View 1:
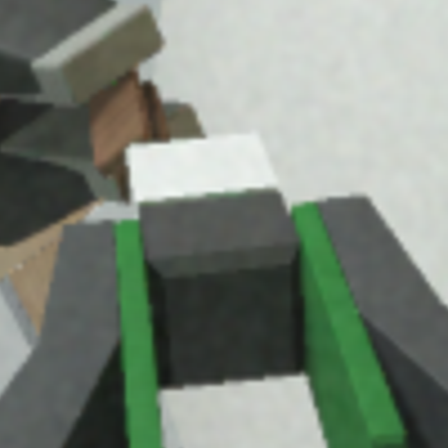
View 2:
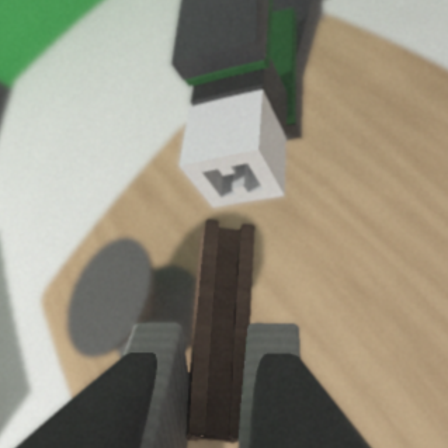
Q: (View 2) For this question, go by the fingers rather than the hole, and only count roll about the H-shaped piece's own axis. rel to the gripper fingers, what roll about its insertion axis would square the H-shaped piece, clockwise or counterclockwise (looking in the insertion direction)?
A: counterclockwise
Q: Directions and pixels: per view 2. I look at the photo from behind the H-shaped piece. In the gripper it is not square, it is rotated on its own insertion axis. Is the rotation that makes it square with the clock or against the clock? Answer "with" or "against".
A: against
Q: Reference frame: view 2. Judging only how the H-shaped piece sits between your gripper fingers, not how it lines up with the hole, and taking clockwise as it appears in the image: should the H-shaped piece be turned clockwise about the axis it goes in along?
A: No
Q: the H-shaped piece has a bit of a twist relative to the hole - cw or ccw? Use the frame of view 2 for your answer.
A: cw
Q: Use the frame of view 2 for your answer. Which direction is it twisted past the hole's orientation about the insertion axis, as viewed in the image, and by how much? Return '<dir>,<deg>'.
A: clockwise,32
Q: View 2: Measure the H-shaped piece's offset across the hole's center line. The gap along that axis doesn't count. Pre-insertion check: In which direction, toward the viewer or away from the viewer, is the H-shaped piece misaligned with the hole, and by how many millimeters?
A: Toward the viewer, 6.1 mm
